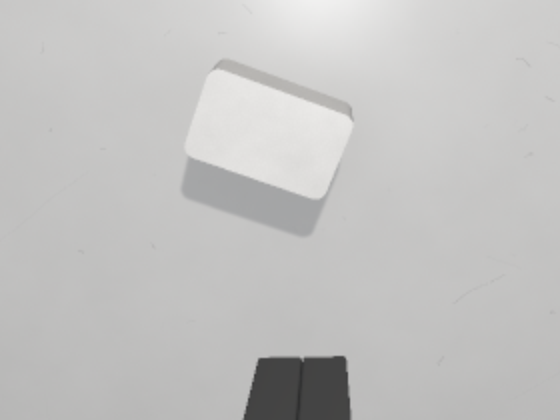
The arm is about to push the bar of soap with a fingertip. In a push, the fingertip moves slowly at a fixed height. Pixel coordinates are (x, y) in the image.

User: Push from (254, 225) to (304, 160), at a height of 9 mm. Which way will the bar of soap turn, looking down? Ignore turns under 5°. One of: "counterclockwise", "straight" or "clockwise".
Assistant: counterclockwise
